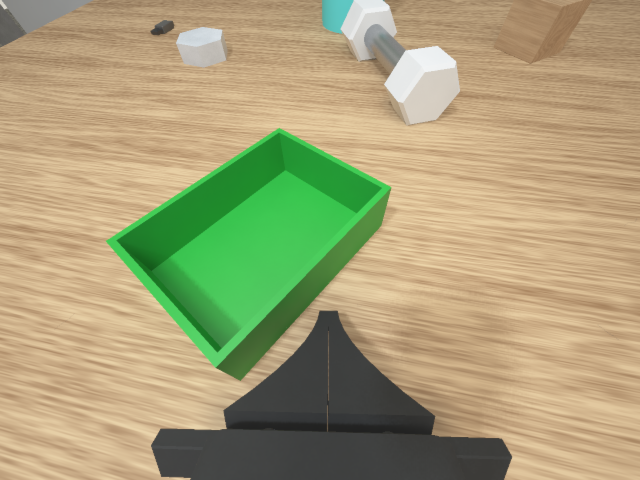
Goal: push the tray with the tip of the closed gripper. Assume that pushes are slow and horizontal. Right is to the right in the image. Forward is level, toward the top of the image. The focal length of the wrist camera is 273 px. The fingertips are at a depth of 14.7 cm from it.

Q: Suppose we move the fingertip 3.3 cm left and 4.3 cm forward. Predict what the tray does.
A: It slides along with almost no turn.

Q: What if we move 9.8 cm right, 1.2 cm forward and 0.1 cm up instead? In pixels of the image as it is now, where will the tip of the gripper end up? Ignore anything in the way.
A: (505, 298)

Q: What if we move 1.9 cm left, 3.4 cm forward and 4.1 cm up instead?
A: (288, 226)

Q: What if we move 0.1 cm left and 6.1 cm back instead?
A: (329, 471)

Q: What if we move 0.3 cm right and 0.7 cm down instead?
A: (333, 326)

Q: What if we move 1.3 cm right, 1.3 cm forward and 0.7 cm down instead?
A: (349, 304)

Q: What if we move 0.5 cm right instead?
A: (336, 322)
